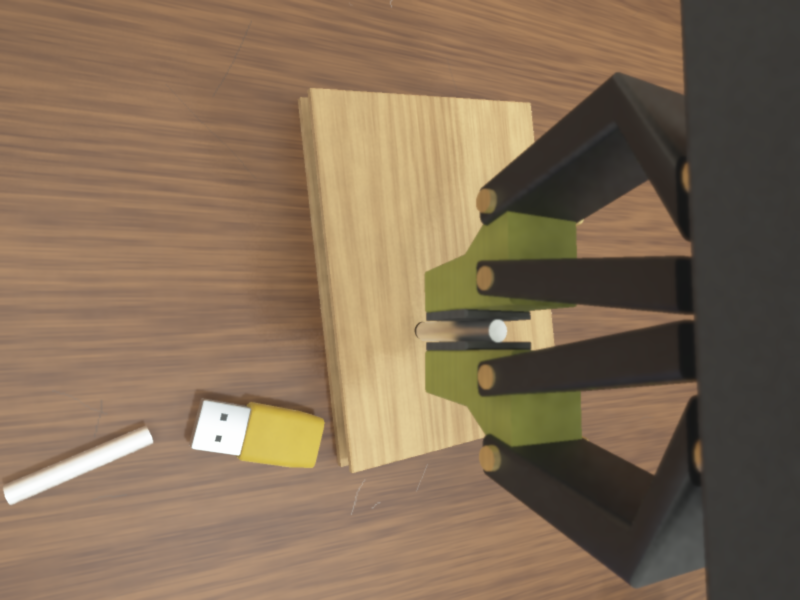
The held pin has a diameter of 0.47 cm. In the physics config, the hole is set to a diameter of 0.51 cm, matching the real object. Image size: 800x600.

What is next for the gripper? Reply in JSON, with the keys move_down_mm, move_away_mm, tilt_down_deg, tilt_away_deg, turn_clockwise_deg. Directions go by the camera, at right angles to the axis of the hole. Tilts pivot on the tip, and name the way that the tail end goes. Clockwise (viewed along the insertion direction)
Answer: {"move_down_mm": -0.2, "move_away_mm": 8.7, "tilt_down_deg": 1, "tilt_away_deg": 0, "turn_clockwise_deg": 0}
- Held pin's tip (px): [424, 331]
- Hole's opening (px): [422, 330]
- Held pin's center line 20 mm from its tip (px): [469, 331]
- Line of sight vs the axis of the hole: 31°
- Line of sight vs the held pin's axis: 31°
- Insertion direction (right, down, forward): [-0.48, 0.03, 0.88]
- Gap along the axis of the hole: 15.7 mm
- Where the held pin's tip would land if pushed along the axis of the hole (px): [395, 330]
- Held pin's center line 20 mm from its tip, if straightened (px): [469, 333]
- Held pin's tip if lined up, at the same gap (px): [452, 331]
